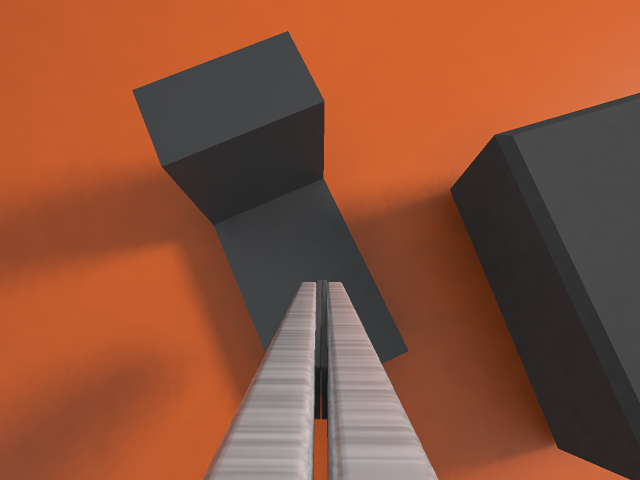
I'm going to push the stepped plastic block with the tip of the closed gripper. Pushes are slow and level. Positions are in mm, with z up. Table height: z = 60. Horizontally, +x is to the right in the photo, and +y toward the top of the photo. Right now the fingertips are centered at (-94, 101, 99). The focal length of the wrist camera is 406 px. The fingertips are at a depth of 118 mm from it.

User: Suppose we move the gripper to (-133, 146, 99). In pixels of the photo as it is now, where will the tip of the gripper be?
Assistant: (200, 160)

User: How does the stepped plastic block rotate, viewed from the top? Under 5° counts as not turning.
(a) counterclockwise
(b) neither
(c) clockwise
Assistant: c

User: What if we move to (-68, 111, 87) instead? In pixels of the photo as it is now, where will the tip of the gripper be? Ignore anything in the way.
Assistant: (402, 275)

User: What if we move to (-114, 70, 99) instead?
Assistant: (247, 420)
